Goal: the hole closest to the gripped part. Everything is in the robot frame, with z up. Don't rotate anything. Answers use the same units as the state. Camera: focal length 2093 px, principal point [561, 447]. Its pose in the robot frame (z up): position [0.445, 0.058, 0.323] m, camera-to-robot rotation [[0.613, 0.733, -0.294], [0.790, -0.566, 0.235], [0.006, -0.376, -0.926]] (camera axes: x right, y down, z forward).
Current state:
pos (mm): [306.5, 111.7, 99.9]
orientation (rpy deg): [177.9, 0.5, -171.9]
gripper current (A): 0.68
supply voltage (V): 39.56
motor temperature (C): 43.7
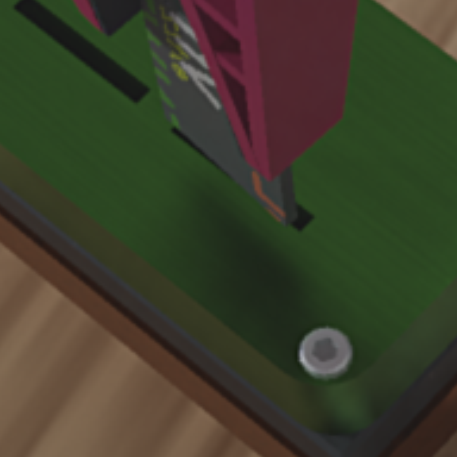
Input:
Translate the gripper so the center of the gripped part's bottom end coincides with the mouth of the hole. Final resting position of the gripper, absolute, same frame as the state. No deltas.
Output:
[303.4, 114.2, 91.3]

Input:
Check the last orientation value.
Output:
[177.9, 0.5, -171.9]
